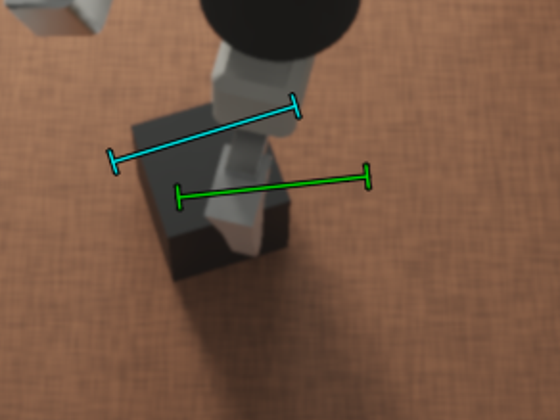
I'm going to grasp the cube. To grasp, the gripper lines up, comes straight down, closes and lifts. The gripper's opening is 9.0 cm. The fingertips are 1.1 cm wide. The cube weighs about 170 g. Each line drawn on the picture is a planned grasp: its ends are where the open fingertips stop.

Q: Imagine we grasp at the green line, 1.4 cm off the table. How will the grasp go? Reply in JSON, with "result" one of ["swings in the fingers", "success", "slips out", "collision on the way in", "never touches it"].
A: {"result": "collision on the way in"}
